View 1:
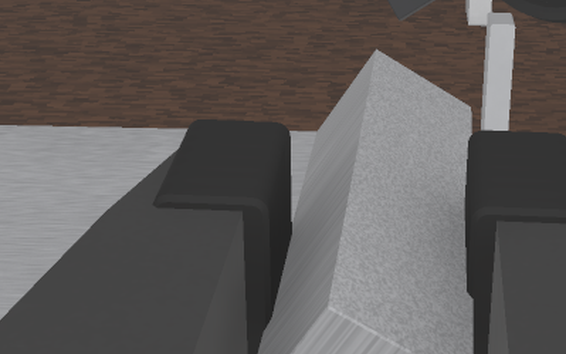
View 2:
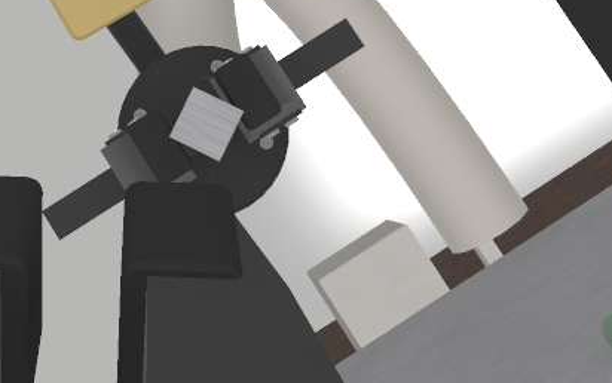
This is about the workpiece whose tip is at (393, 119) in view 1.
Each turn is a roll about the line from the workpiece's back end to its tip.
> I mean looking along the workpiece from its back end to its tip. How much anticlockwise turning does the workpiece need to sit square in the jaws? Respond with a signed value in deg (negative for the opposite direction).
+32
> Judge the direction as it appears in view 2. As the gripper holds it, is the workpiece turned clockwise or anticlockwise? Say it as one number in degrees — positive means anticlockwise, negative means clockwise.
+32
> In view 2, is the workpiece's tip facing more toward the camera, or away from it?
toward
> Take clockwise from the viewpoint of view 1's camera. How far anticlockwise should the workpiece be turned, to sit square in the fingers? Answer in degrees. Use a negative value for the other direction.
+32
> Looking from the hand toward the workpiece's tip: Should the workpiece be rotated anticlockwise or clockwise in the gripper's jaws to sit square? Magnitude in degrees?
32° anticlockwise
